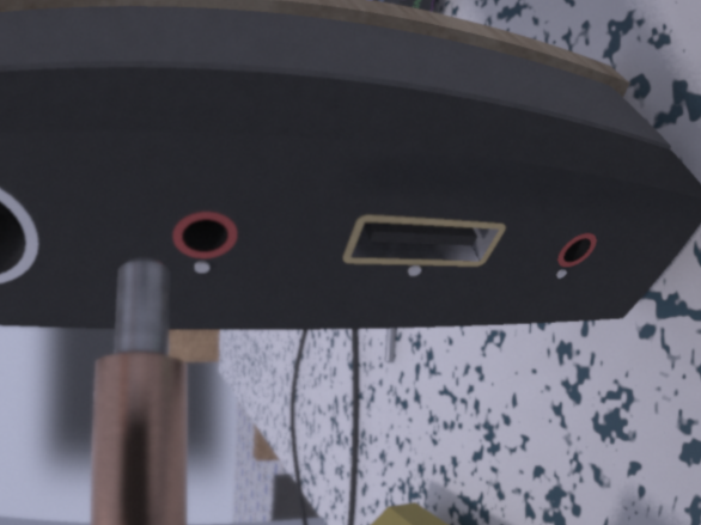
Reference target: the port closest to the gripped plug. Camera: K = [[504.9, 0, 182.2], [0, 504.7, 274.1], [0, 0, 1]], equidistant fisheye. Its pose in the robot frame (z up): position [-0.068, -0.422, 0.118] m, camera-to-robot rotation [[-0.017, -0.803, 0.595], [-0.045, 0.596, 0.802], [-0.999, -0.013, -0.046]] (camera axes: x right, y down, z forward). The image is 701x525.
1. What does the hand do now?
Swing the gripped plug's tail end 17 degrees toward the viewer, pivoting on its tip. Move the gripped plug 7.3 mm to the right and 6.6 mm away from the viewer. Then guide it straight in.
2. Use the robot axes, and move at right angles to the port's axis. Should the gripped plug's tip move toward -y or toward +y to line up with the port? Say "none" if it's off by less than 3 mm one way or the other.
+y
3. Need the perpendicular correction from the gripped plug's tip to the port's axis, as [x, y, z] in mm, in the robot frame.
[-0.5, 6.3, -7.6]
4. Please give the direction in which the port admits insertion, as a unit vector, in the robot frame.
[1.00, 0.08, 0.00]
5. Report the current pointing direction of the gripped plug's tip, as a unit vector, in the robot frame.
[0.98, -0.22, -0.01]
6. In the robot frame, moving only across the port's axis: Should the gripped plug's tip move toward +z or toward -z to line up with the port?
-z
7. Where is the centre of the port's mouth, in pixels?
x=205, y=235
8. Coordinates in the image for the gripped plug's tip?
x=144, y=265
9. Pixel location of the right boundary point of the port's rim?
x=228, y=235
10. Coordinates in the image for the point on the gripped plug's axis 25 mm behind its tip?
x=138, y=506
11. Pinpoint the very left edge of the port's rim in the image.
x=181, y=236
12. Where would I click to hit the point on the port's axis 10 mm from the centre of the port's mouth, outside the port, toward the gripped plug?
x=209, y=294
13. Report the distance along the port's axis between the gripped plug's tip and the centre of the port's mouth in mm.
11.1 mm
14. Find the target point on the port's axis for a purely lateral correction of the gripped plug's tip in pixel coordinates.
x=209, y=302
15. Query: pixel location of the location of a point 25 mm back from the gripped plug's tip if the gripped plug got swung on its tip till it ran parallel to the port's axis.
x=137, y=496
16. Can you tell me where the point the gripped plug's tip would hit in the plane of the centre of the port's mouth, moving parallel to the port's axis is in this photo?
x=147, y=198
